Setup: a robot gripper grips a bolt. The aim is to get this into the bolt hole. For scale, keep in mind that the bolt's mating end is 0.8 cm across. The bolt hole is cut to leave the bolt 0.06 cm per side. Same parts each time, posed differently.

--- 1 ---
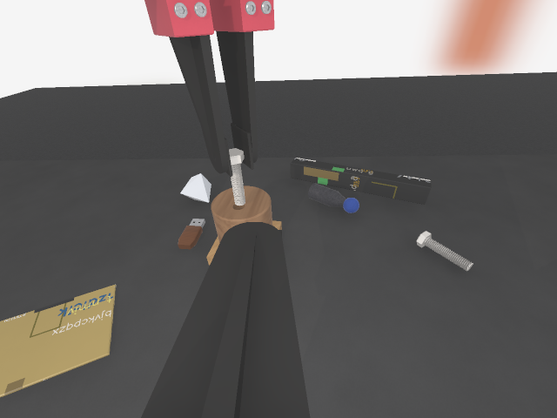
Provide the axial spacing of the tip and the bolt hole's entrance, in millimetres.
5.8

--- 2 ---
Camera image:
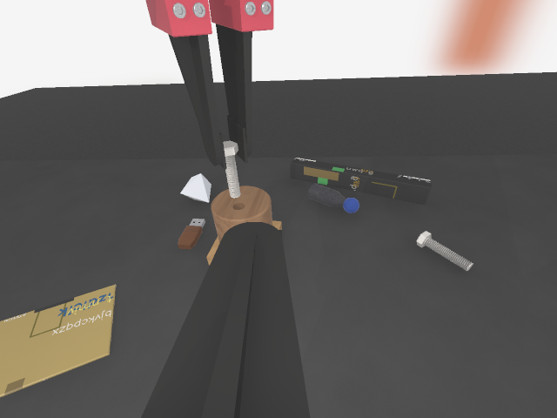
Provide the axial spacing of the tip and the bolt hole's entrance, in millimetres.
8.0

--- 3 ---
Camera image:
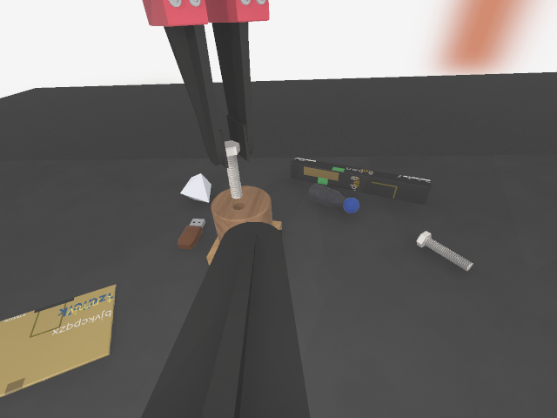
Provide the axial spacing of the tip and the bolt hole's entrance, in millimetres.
9.5

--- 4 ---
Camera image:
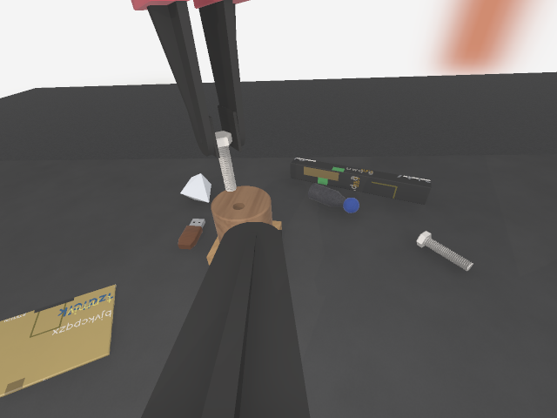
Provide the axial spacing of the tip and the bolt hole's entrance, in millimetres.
16.9

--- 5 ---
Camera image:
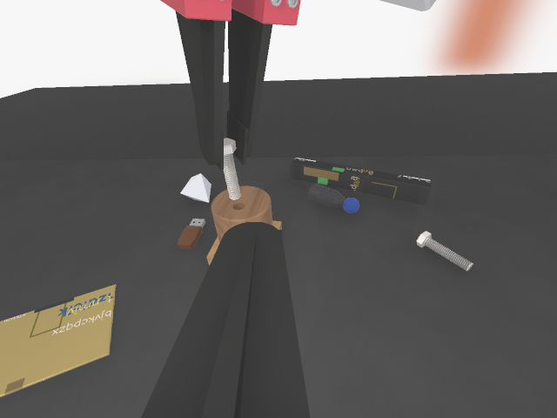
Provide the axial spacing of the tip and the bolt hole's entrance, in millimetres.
15.1

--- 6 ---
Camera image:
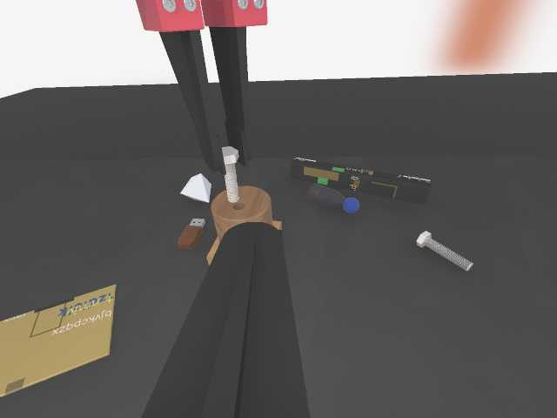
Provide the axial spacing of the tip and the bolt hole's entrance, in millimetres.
8.1

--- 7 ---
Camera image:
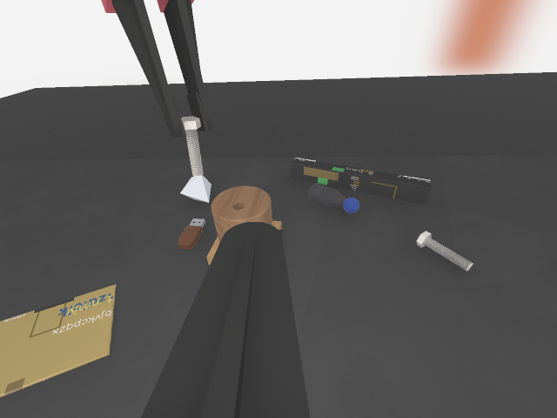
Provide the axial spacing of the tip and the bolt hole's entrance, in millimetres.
22.7

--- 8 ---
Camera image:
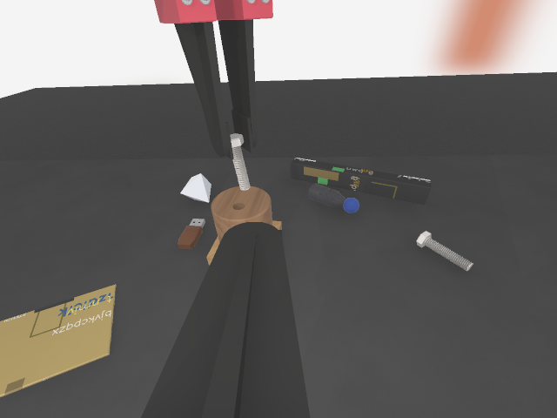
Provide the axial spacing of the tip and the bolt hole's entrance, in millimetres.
10.5
